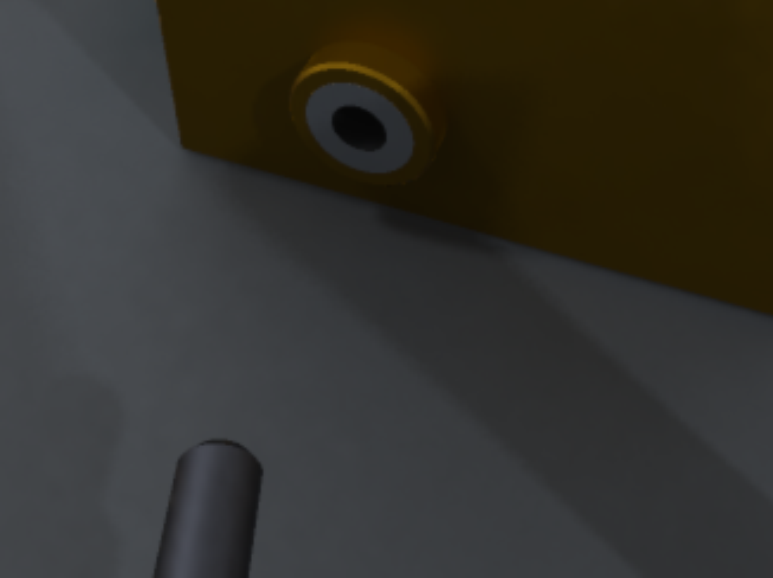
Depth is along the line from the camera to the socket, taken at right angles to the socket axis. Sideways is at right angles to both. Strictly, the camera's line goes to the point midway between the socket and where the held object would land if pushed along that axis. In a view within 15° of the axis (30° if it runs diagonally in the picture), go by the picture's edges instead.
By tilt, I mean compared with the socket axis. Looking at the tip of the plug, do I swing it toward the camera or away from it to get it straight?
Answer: Toward
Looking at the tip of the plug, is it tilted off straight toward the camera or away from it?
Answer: Away
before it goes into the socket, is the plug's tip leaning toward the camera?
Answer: no
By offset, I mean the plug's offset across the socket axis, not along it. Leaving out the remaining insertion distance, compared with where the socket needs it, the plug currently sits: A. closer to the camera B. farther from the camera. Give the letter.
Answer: A
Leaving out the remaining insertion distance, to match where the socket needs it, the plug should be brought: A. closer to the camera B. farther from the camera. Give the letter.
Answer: B
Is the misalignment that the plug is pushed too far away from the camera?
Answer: No
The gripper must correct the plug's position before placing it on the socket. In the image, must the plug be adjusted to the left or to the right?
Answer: To the left
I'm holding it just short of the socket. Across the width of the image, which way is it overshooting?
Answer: To the right.
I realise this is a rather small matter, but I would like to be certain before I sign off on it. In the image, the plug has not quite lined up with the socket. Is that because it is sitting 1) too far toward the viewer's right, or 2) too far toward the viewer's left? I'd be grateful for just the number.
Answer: 1
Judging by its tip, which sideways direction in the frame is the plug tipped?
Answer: Left
